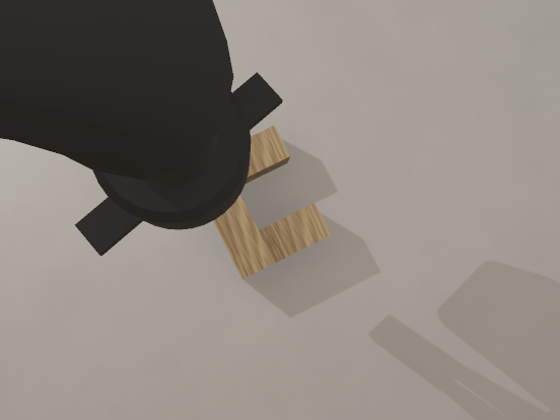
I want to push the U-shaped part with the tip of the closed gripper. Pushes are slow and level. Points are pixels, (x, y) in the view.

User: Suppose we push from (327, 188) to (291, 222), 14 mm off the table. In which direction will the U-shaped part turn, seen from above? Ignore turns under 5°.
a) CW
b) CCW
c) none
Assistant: a
